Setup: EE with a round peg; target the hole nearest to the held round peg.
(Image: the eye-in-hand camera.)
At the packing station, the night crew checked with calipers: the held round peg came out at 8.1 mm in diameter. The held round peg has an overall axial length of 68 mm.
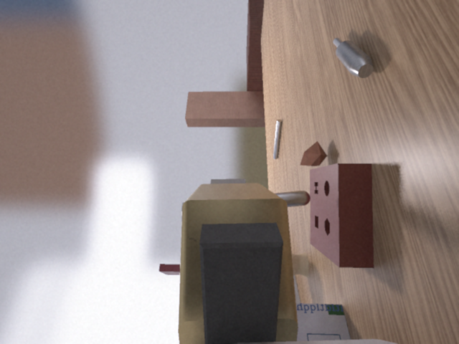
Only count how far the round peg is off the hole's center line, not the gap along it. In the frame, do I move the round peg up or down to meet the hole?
up

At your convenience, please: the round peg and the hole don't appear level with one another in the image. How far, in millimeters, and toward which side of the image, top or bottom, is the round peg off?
Toward the bottom, 4.8 mm

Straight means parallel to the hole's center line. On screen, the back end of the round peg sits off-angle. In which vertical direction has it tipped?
Down
